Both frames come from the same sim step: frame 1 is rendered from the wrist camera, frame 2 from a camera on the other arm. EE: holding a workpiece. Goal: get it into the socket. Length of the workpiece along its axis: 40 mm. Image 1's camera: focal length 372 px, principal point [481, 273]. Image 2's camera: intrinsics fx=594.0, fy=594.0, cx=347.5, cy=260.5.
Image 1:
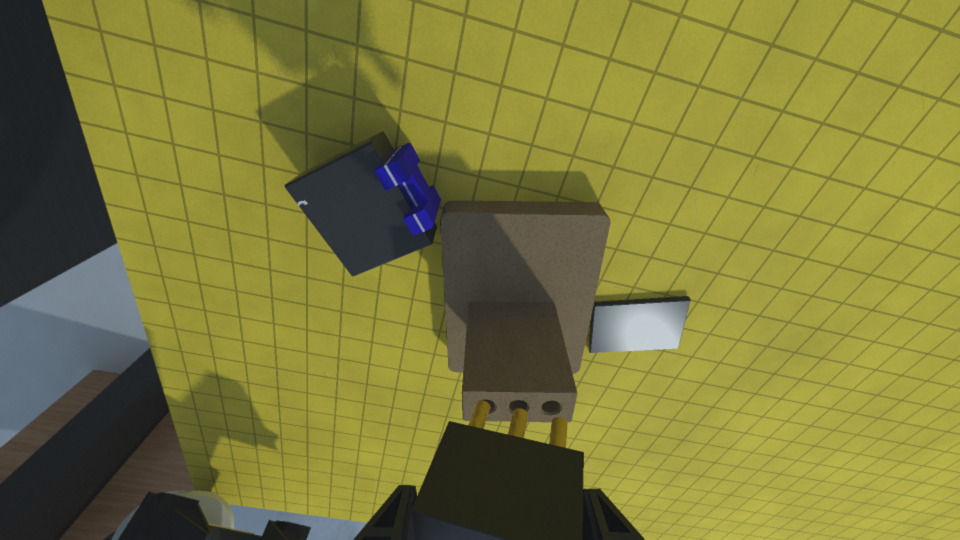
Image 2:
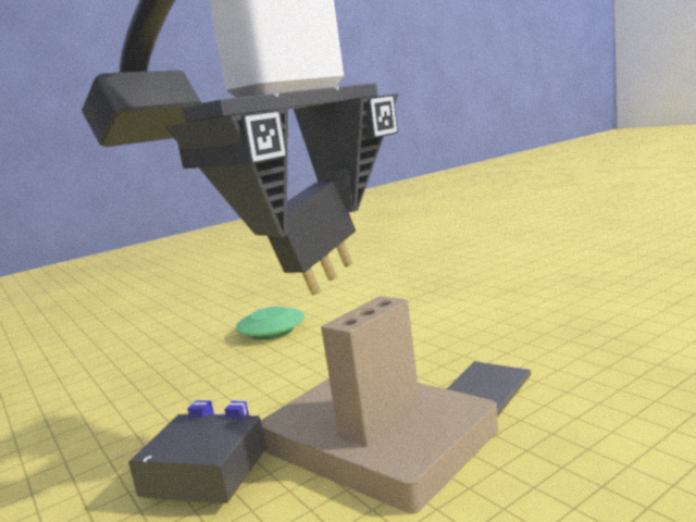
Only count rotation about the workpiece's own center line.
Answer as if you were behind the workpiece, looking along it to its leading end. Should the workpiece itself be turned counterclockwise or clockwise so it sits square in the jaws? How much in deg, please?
1° counterclockwise
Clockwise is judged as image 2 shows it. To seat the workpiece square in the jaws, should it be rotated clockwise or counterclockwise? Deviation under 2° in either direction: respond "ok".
ok
